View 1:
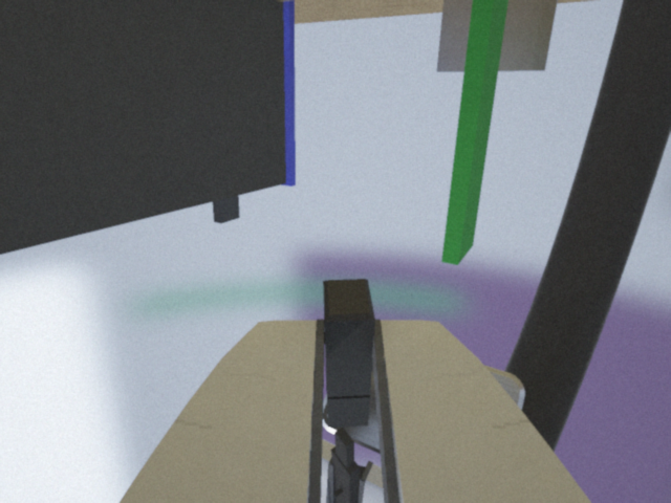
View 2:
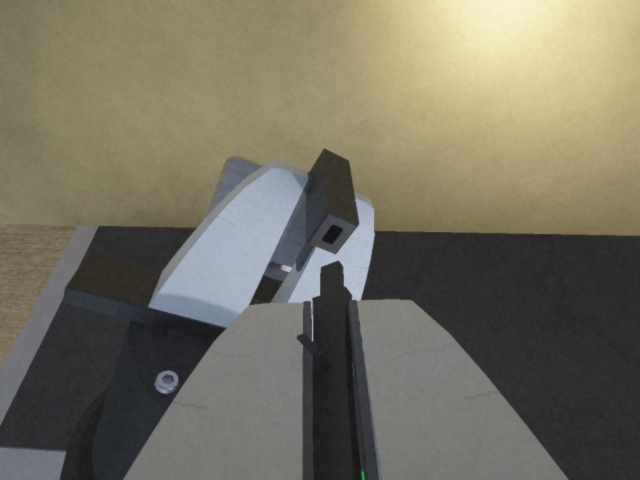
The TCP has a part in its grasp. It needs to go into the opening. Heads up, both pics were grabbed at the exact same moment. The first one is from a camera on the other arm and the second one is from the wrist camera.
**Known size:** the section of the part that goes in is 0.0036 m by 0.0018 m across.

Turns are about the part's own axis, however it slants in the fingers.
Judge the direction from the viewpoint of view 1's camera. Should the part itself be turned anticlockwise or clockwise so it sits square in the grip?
anticlockwise
